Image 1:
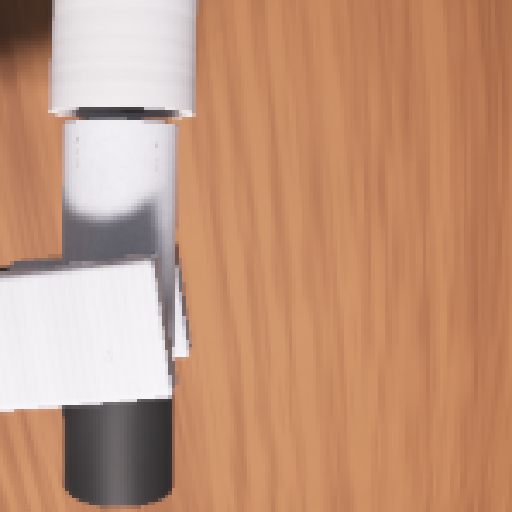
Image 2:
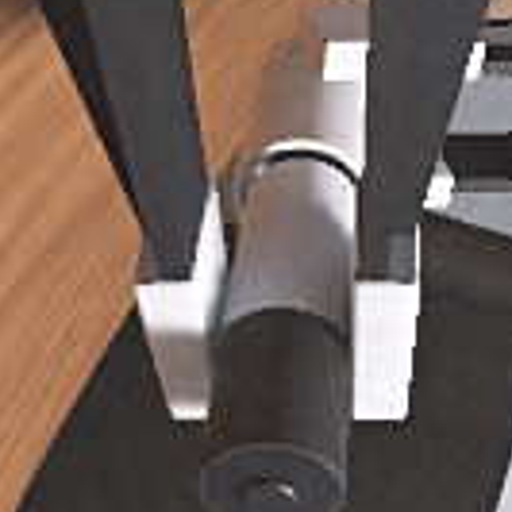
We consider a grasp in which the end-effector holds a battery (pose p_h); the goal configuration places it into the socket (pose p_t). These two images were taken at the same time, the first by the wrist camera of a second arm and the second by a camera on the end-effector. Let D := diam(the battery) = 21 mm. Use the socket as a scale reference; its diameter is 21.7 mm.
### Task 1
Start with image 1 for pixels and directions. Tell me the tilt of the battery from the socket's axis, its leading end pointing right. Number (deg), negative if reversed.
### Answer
0
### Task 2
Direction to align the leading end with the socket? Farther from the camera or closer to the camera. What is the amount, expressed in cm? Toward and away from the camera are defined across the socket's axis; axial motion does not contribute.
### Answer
0.01 cm farther
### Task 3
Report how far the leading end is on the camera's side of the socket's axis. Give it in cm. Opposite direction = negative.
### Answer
0.01
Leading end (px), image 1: [121, 122]
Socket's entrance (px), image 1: [121, 113]
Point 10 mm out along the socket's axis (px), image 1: [120, 167]
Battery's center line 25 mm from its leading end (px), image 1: [118, 258]
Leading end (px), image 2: [301, 203]
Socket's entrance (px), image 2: [302, 198]
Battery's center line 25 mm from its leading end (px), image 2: [291, 284]
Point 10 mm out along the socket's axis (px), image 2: [298, 228]
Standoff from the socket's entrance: 0.18 cm
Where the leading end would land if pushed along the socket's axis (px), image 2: [302, 197]
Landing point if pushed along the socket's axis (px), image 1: [121, 113]
